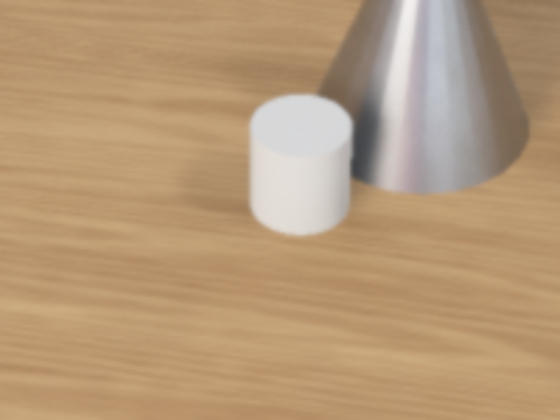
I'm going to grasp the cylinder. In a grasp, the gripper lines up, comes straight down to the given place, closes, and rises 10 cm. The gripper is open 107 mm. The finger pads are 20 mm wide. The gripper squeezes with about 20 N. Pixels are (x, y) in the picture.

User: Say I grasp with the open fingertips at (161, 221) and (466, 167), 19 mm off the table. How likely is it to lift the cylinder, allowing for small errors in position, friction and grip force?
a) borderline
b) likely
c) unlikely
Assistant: a
